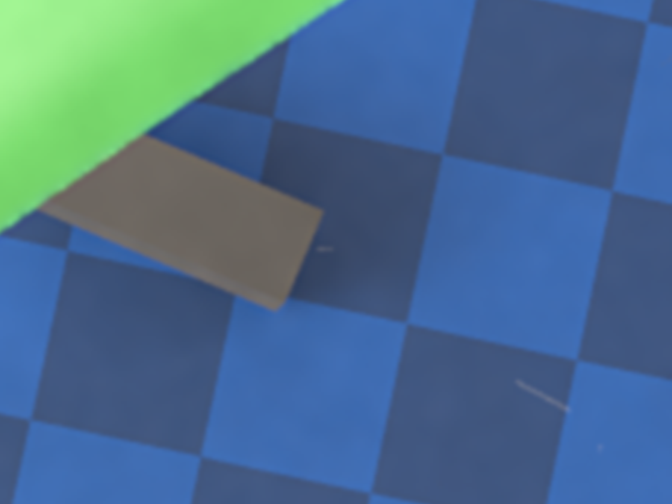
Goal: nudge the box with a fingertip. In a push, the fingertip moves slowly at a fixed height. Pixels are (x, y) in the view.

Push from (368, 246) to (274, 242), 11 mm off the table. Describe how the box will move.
It slides along with almost no turn.
